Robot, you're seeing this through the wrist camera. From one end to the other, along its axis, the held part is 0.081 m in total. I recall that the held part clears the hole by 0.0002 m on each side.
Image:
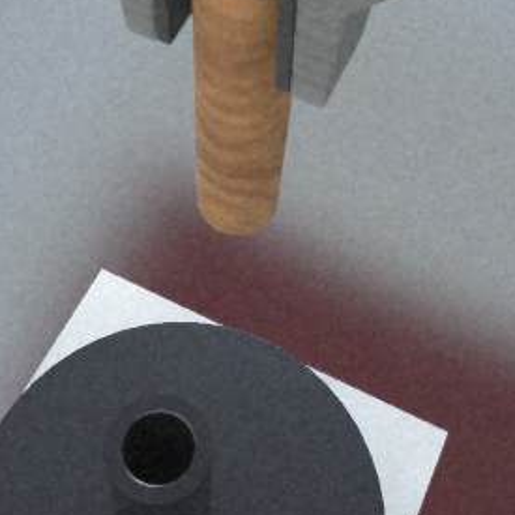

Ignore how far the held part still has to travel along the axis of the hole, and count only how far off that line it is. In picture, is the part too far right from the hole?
Yes
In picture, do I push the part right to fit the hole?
No
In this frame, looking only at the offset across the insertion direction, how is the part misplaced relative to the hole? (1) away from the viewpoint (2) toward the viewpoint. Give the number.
1
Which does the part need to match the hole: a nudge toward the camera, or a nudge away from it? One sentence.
It needs a nudge toward the camera.
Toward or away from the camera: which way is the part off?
Away from the camera
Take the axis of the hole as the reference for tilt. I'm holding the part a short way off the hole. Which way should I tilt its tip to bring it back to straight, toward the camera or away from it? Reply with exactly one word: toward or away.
toward
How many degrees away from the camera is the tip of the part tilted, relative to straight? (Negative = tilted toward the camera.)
8°
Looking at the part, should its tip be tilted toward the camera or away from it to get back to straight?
toward
